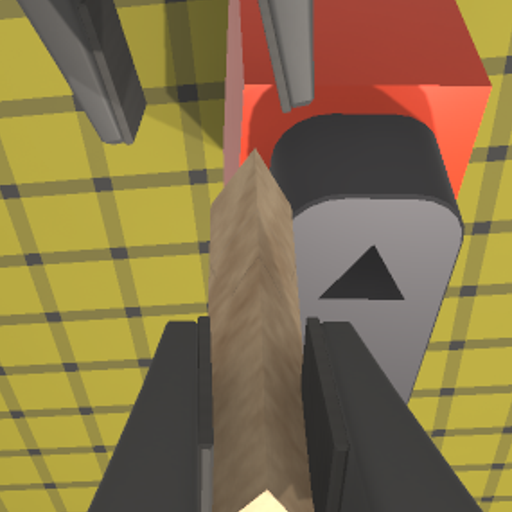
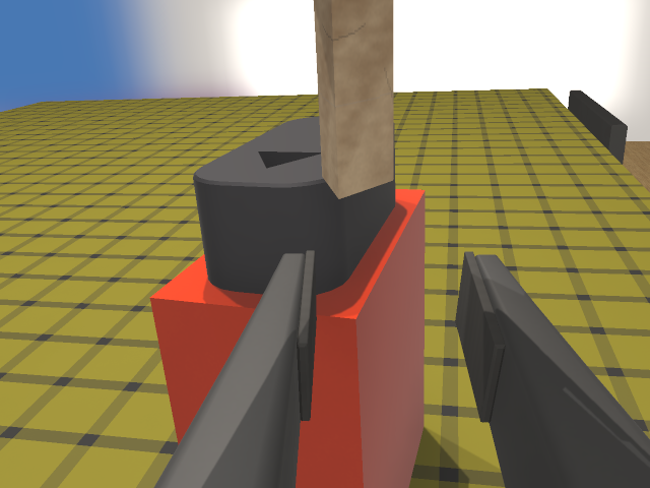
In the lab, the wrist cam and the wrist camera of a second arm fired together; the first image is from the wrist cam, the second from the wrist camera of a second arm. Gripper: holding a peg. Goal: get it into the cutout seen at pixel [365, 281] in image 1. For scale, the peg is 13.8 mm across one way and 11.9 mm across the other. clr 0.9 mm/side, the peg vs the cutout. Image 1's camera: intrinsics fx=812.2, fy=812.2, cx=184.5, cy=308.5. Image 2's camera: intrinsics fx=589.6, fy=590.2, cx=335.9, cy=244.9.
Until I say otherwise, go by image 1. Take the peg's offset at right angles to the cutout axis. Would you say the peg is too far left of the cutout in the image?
Yes
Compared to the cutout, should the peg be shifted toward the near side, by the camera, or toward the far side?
Toward the far side, 28.0 mm.
